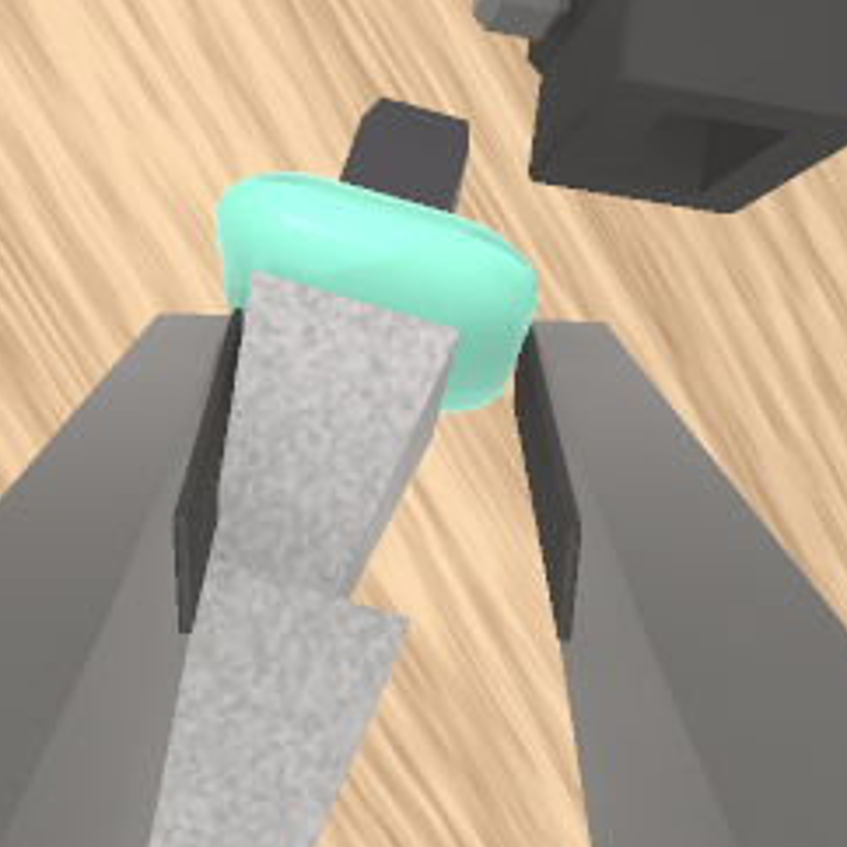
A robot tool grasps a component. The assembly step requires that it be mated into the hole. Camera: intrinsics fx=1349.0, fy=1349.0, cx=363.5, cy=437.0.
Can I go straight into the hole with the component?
Not yet. Tilt the component's rear end 7.6° right and 15.6° away from the camera, pivoting on its tip. Turn it 7.0° clockwise, as seen from its rear end. Move the component 2.15 cm right. Then push it straight in.
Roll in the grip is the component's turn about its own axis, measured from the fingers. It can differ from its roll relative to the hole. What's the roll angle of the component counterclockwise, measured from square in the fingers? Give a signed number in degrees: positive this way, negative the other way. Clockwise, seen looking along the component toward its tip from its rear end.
-2.5
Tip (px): (418, 159)
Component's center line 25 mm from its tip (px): (328, 431)
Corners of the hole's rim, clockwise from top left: (594, 177), (666, 110), (791, 132), (699, 194)
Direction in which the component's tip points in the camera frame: [0.29, -0.90, 0.32]
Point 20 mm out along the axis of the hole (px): (654, 399)
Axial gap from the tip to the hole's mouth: 0.26 cm
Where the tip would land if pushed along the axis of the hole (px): (422, 128)
